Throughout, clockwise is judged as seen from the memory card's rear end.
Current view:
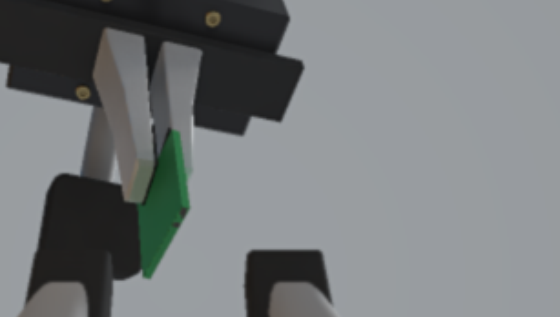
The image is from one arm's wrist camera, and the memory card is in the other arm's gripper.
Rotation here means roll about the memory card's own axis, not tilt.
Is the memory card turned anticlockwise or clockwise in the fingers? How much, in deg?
Anticlockwise, 8°
